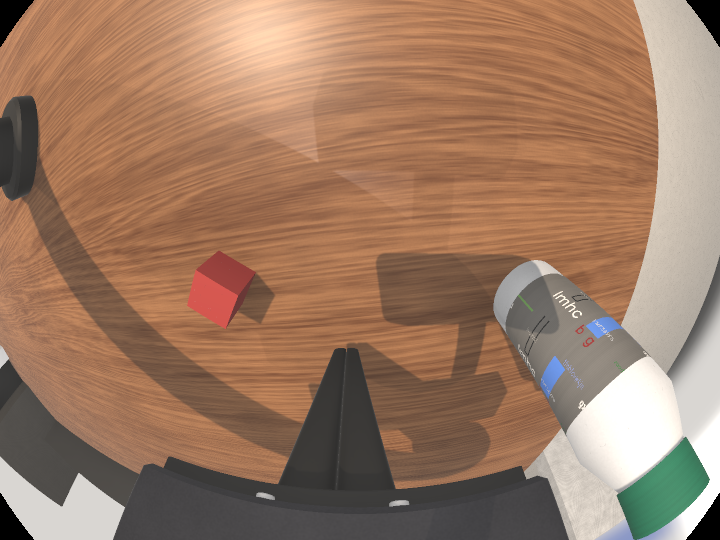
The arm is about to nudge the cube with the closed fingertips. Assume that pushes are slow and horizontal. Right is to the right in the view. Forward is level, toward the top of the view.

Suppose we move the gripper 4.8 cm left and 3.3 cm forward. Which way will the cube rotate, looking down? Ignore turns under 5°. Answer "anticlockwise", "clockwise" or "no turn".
anticlockwise
